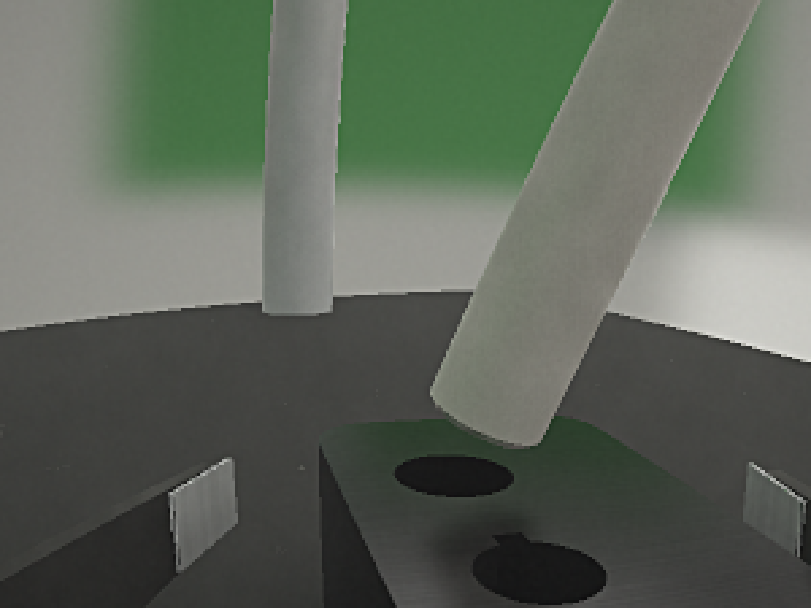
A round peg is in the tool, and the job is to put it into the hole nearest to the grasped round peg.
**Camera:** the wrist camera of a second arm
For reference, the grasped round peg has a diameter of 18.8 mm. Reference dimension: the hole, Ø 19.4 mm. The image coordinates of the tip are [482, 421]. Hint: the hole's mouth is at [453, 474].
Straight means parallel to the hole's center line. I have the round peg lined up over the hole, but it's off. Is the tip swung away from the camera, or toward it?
Away from the camera.

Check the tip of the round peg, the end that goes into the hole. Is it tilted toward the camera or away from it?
Away from it

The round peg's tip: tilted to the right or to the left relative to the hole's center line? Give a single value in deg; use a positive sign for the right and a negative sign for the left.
-21

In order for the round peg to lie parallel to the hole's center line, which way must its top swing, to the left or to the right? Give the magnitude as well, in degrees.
Left, 21°
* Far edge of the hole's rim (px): [455, 455]
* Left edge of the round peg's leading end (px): [435, 401]
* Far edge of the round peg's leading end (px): [483, 405]

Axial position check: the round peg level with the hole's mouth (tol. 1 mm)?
No
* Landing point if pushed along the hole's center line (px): [479, 479]
